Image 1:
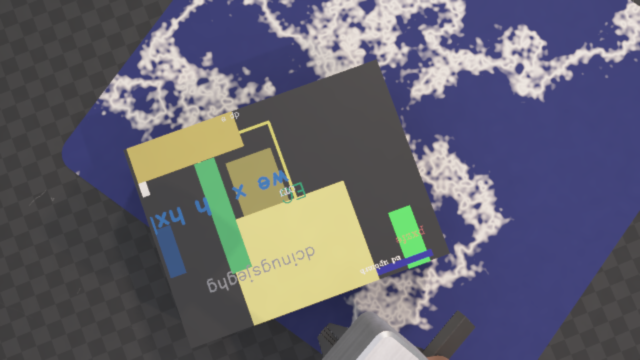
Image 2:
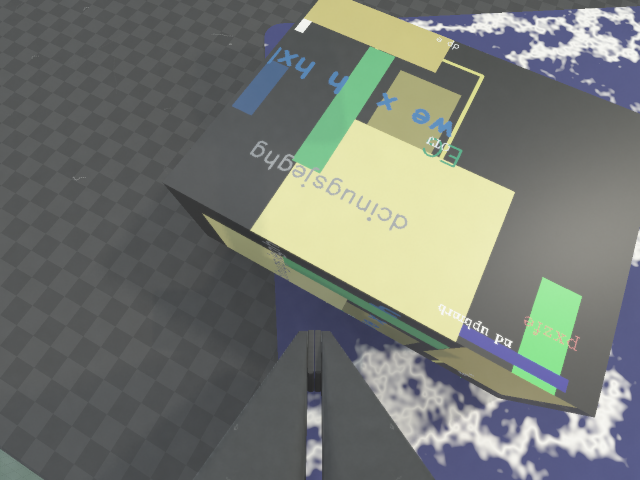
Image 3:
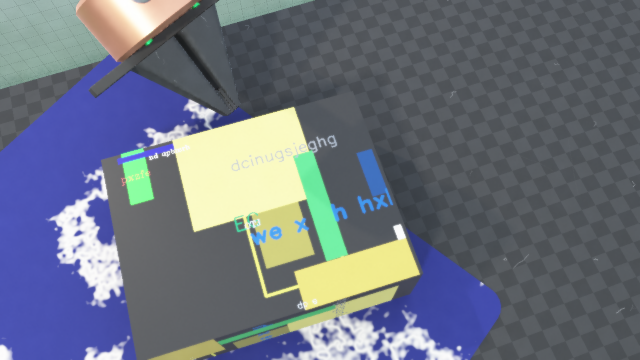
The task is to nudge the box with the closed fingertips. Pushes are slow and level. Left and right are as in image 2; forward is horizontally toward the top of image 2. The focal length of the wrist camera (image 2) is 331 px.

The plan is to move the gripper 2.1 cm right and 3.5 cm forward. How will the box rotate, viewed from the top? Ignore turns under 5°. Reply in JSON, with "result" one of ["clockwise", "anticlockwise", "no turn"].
{"result": "no turn"}

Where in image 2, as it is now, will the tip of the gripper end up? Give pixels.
(370, 243)

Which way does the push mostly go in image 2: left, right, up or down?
up

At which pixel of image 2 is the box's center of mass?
(407, 186)
